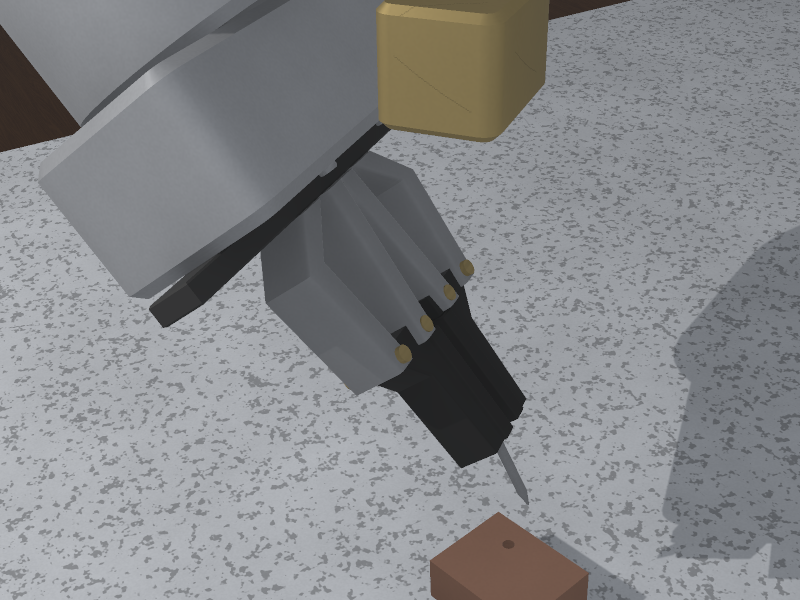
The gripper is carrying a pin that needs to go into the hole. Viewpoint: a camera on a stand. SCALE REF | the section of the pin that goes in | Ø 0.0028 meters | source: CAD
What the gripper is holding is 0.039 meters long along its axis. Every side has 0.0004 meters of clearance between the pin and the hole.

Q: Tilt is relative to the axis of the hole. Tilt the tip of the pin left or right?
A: Left
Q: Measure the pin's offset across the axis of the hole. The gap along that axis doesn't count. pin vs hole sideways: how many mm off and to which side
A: 5.3 mm, right
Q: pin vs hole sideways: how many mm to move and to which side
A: 5.3 mm, left
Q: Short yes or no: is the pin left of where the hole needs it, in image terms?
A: No
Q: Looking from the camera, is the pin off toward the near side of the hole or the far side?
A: Near side
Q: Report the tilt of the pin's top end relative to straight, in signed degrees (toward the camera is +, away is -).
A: -11°
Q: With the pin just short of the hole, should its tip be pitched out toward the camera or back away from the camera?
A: Back away from the camera
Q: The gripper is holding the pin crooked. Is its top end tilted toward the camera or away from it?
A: away
